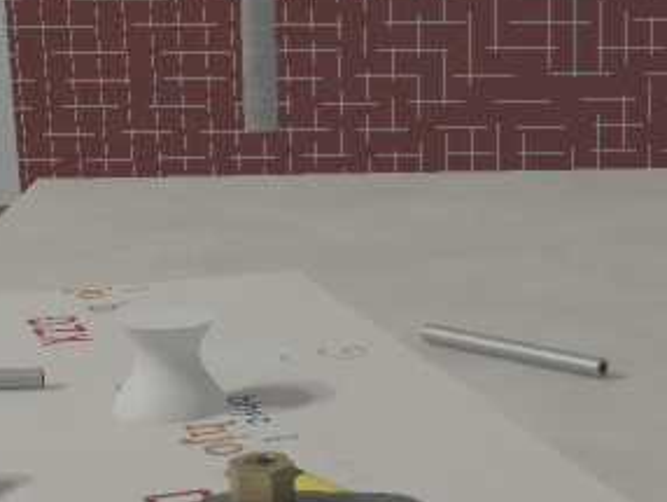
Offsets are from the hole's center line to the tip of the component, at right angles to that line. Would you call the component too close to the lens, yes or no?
Yes

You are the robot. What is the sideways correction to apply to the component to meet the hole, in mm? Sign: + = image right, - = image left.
-4 mm

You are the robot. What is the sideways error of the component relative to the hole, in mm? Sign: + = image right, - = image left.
+4 mm

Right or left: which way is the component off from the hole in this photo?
It's off to the right.
